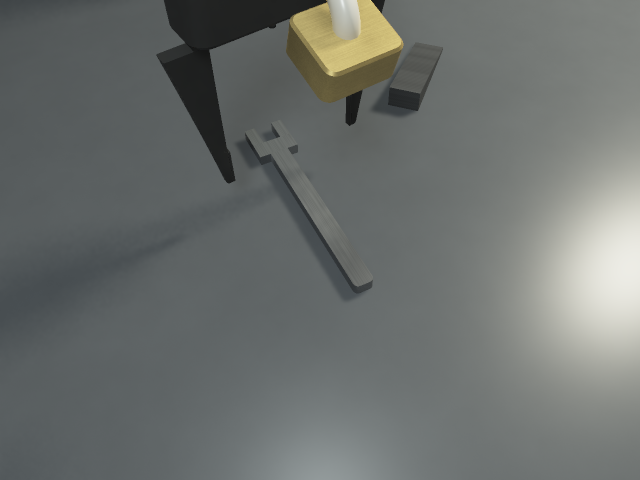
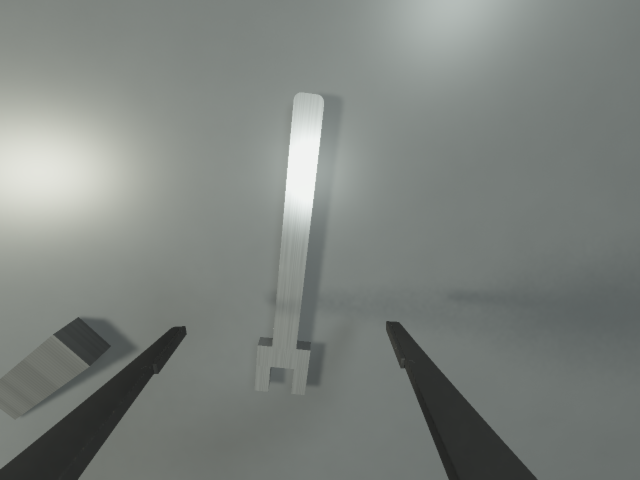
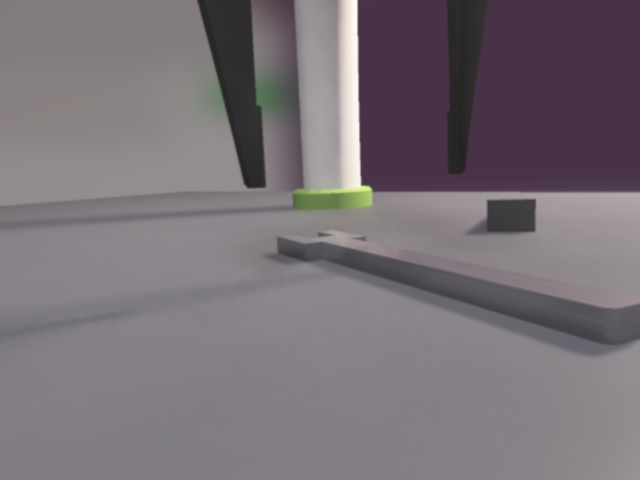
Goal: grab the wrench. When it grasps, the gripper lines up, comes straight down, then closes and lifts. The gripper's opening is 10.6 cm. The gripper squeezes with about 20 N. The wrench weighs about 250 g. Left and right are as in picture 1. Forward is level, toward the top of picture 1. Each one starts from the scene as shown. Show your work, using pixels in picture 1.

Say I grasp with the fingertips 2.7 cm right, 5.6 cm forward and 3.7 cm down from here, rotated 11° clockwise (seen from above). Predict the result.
Open fingertips: (271, 154) and (380, 120)
Their height above the table: 0.2 cm
Way in: a finger hits the wrench at (271, 150).
Answer: A finger hits the wrench on the way in.

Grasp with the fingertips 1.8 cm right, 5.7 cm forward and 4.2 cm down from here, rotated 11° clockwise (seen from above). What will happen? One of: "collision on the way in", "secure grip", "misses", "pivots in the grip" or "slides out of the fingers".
Open fingertips: (262, 157) and (370, 124)
Their height above the table: -0.2 cm
Way in: a finger hits the wrench at (258, 147).
Answer: collision on the way in
